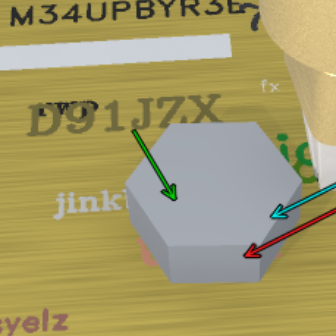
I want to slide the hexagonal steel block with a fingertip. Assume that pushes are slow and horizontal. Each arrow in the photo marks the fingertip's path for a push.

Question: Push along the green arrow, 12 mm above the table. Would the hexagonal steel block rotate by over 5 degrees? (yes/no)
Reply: yes
